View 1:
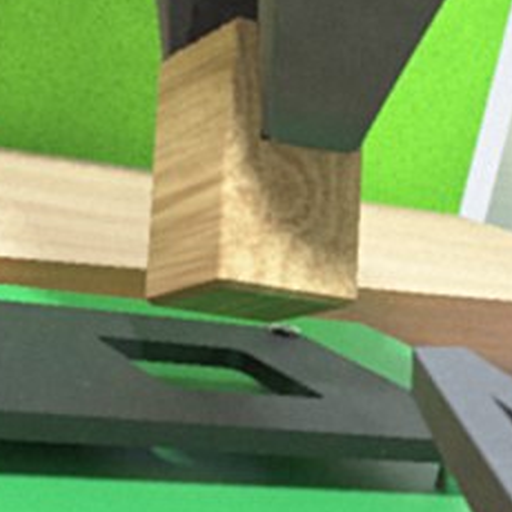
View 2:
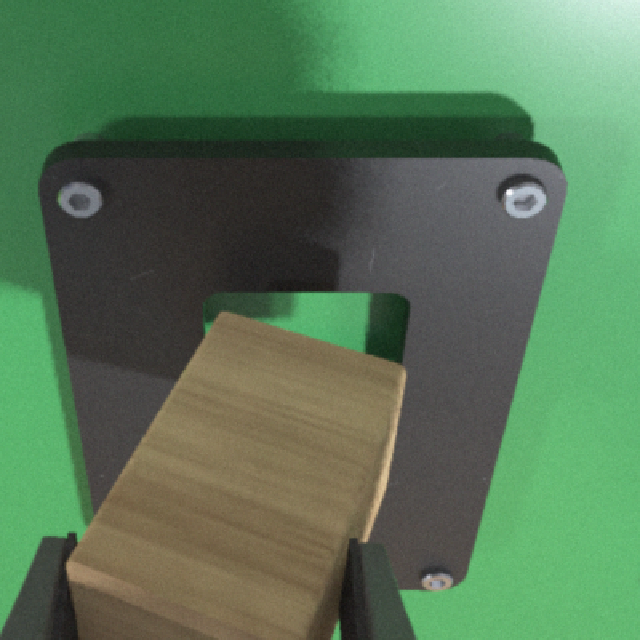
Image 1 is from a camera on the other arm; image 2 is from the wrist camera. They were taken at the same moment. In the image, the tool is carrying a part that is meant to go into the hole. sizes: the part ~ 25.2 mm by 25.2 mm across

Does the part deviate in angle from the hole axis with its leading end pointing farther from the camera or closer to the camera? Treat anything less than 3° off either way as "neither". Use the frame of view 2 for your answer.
farther
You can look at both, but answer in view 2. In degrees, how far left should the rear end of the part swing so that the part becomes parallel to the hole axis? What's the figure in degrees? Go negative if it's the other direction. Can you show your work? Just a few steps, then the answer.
Leading end at (307, 397)
30 mm back along its center line: (219, 584)
If it were straight, that would be at (318, 608)
The difference has a component of 98.2 px left
At about 8.91 px/mm, that's 98.2 / 8.91 = 11.0 mm
Its rear end leans asin(11.0 / 30) = 22° that way, so its leading end points right
=> -22
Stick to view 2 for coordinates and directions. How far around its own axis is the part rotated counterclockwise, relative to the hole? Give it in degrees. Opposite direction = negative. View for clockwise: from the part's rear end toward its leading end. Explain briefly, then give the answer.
Across its leading end, its midline runs from (229, 372) to (389, 424)
Matched to the hole, that would run from (229, 373) to (389, 422)
So it's rolled about 1° clockwise
=> -1
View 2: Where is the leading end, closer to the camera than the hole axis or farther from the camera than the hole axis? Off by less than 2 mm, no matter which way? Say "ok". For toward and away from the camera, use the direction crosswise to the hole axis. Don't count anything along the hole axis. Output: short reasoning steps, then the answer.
View 2: leading end at (307, 397), hole at (303, 362)
View 1: leading end at (248, 306), hole at (208, 366)
Let g be the gap along the axis, d the offset away from view 2's camera, and s the offset to the right in view 2
s ≈ 0.3 mm
In view 2 it looks 4.6 mm out along the axis: 0.75 g + 0.66 d = 4.6
In view 1 it looks 10.7 mm out along the axis: 0.98 g - 0.12 d - 0.17 s = 10.7
Solving: g = 10.4 mm, d = -4.8 mm
=> closer
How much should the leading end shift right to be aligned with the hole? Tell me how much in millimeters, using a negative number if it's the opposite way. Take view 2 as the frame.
-0.3
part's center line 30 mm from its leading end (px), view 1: (257, 124)
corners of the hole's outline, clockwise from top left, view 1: (92, 334), (241, 348), (331, 400), (170, 387)
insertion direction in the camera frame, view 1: [-0.19, 0.95, 0.23]
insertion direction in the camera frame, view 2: [0.02, -0.64, 0.77]
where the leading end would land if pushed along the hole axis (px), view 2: (304, 340)
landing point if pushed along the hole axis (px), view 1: (234, 368)
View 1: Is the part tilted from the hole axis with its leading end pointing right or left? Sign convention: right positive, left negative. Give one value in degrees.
9
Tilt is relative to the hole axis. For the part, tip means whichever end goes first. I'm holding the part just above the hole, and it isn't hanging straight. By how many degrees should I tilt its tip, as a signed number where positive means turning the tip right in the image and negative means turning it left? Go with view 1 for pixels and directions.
-9°
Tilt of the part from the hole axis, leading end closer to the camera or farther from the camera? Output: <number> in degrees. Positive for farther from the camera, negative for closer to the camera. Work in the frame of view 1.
-20
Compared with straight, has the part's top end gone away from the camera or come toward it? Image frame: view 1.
Away
